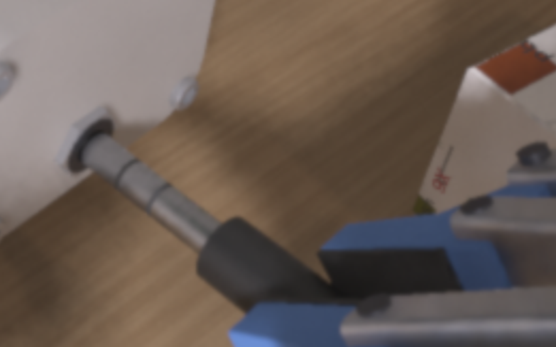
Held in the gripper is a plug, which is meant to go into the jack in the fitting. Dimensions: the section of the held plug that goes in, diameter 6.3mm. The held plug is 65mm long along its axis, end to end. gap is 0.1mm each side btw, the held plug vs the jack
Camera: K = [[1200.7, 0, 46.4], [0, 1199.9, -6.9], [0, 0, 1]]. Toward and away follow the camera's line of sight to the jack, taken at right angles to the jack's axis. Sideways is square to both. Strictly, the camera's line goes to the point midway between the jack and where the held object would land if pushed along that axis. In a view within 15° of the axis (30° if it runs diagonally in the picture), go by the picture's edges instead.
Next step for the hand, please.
Tilt the plug's tail end 7 degrees away from the camera, pivoting on its tip. Then guide it straight in.

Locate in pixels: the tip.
(91, 146)

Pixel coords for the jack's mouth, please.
(90, 145)

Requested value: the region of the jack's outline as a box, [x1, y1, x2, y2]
[77, 129, 104, 161]

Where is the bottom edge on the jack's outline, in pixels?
(78, 161)

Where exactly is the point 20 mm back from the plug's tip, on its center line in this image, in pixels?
(175, 211)

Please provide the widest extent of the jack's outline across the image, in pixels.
39

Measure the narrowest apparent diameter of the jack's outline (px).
17

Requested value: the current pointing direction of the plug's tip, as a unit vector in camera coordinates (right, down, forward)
[-0.65, -0.45, 0.61]

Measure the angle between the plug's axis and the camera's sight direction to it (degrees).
58

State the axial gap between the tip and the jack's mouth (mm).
0.4

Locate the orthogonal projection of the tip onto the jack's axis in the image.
(92, 146)

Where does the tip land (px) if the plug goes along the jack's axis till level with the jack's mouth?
(90, 145)
